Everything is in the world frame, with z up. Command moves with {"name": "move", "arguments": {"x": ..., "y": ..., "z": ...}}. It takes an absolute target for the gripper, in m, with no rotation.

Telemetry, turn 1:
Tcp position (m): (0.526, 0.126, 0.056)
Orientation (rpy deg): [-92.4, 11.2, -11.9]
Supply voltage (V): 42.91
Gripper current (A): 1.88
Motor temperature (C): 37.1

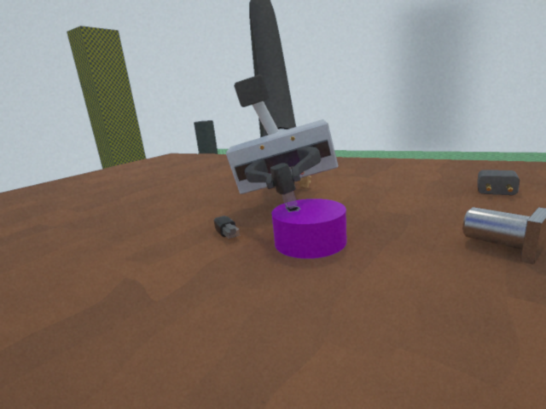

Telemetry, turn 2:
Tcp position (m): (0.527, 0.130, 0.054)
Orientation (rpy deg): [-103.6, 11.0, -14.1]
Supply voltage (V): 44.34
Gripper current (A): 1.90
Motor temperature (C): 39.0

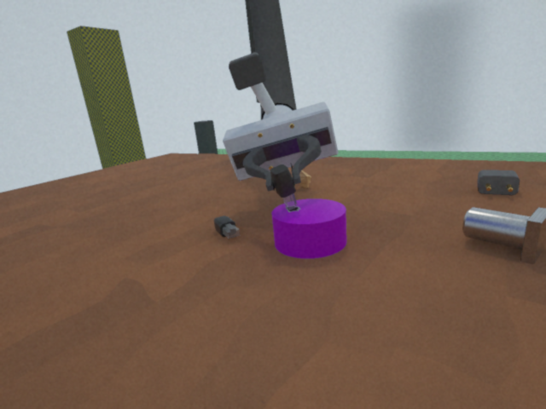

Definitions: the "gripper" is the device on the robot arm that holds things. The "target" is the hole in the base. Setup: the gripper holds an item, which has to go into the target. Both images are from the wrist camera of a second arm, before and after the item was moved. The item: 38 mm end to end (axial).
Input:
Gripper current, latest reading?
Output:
1.90 A
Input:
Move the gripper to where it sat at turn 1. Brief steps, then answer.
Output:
Now at (0.527, 0.130, 0.054)
Move by (-0.001, -0.004, 0.002)
x: 0.527 - 0.001 = 0.526
y: 0.130 - 0.004 = 0.126
z: 0.054 + 0.002 = 0.056
=> {"name": "move", "arguments": {"x": 0.526, "y": 0.126, "z": 0.056}}
